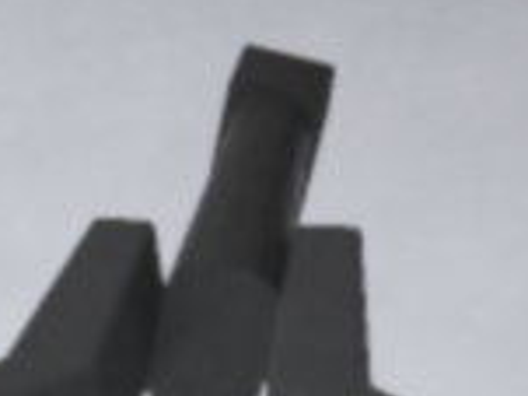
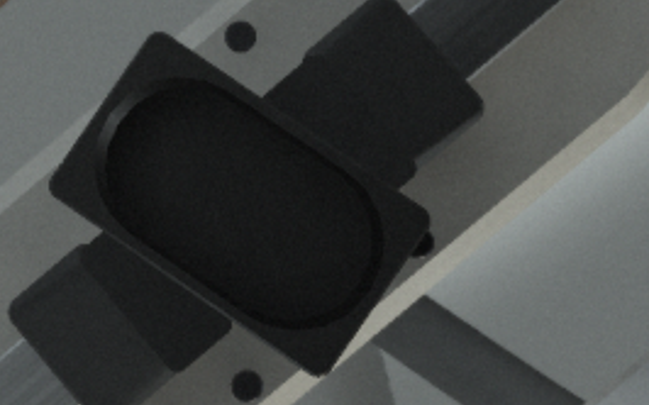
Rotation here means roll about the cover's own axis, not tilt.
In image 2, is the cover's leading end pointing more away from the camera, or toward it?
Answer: Toward
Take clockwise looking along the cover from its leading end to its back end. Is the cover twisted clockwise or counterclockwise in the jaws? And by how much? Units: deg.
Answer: Counterclockwise, 15°
